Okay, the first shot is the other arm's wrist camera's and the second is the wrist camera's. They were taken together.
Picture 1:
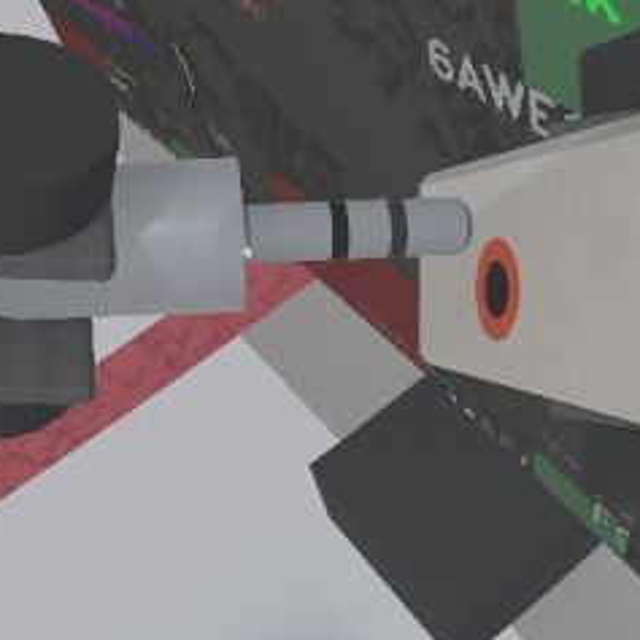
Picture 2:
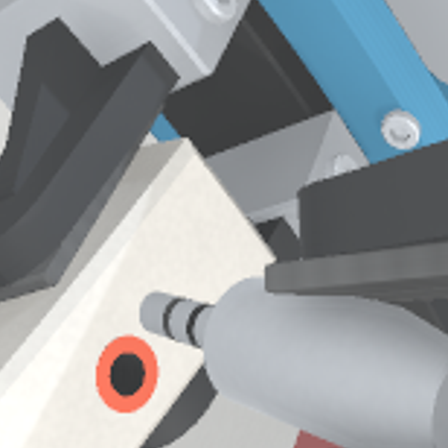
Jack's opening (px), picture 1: (496, 289)
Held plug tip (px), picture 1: (466, 225)
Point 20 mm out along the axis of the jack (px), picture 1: (200, 290)
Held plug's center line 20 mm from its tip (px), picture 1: (140, 238)
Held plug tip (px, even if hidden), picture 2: (152, 311)
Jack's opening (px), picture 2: (127, 374)
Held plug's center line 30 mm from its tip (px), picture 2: (410, 390)
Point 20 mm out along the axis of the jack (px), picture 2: (280, 399)
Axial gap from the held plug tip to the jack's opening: 4.0 mm
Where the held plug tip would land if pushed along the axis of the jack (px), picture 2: (127, 309)
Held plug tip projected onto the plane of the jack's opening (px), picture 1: (523, 226)
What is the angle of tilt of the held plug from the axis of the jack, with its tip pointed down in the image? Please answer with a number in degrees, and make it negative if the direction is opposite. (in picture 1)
-2
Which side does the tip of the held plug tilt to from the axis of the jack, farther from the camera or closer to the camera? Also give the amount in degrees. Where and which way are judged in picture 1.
Closer, 7°
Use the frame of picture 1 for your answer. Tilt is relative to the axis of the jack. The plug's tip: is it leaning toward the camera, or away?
toward
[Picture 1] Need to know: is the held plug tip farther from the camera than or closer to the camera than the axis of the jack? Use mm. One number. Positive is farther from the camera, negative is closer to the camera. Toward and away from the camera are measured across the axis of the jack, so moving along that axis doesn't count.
-3.9
